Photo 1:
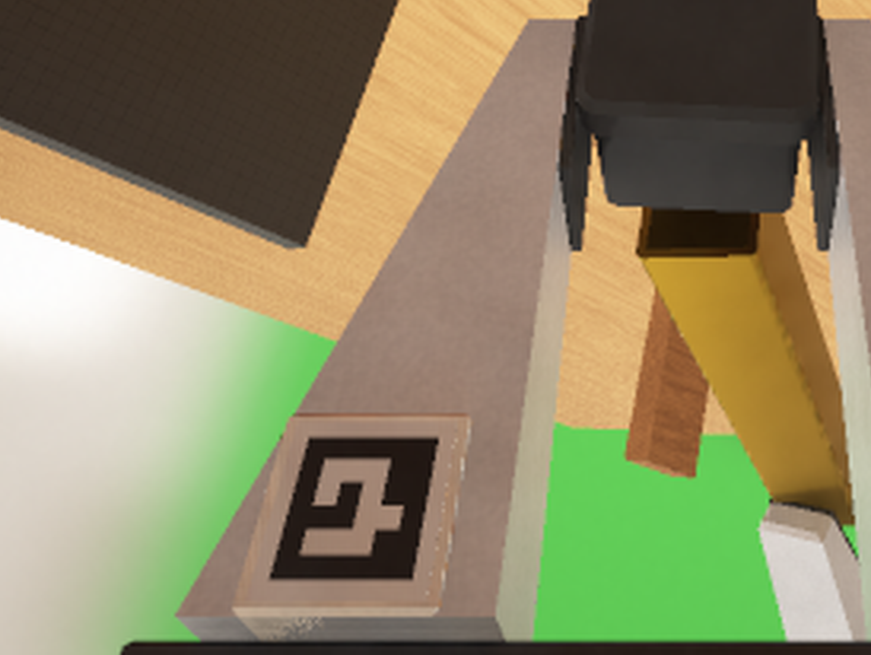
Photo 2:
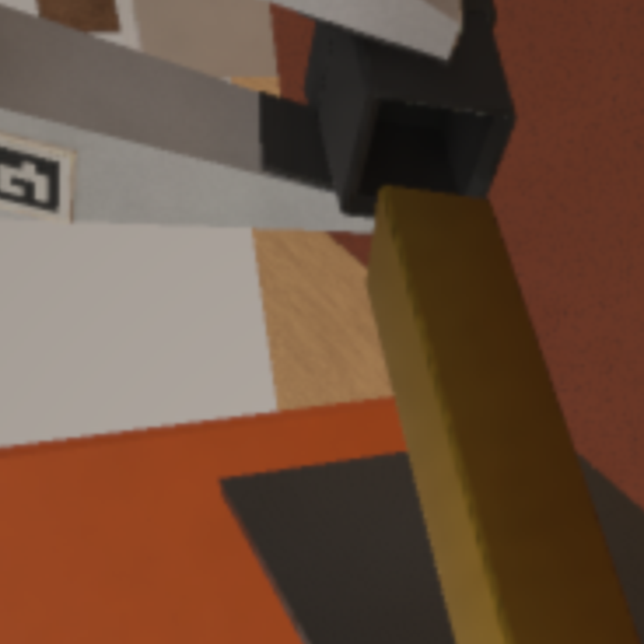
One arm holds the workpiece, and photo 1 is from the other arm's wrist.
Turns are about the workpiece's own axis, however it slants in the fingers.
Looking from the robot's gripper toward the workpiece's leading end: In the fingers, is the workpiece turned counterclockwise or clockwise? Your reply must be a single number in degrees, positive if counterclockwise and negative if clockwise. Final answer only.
-19
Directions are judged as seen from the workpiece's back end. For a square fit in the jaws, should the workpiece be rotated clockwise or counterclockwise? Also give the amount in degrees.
19° counterclockwise
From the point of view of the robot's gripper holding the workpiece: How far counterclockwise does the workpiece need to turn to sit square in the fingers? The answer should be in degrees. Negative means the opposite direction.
19
